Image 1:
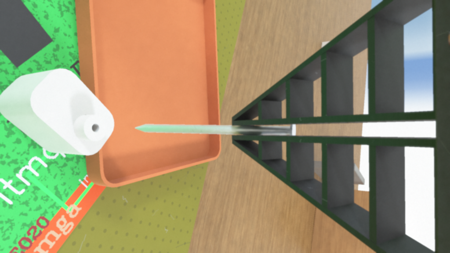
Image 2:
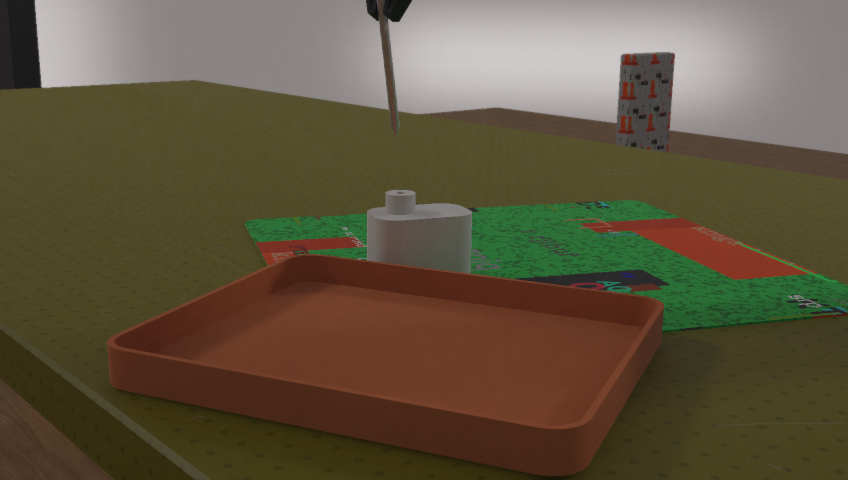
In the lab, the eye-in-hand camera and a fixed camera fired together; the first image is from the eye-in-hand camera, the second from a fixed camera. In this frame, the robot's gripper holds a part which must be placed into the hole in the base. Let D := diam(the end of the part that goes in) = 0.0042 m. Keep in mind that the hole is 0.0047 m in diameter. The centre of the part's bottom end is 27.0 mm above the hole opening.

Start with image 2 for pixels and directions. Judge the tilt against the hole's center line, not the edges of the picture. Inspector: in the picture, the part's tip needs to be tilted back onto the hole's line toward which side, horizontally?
Left

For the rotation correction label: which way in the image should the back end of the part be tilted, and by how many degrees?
Right, 6°

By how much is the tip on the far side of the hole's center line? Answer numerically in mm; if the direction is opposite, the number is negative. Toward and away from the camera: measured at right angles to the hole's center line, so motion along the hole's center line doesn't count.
-3.5

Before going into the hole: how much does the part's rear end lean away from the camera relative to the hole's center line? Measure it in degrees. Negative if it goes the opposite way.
-10

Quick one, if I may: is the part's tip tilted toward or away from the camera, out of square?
Away

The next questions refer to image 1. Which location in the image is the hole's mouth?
(95, 127)

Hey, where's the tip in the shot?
(135, 127)

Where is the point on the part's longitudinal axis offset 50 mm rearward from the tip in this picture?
(225, 129)

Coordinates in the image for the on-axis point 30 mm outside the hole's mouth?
(133, 127)

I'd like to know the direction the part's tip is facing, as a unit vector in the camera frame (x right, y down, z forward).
[-0.93, -0.02, 0.36]

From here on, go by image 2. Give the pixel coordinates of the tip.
(396, 138)

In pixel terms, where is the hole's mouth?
(400, 192)

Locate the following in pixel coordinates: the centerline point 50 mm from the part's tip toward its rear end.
(384, 33)

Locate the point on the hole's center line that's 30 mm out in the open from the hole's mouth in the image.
(400, 131)

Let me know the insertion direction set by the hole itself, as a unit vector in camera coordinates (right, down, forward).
[-0.01, 0.97, 0.24]

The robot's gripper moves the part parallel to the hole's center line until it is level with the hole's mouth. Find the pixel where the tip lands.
(396, 194)

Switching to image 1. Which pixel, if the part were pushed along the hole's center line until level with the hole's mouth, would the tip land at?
(102, 127)

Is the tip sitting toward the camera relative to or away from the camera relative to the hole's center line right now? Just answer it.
Away
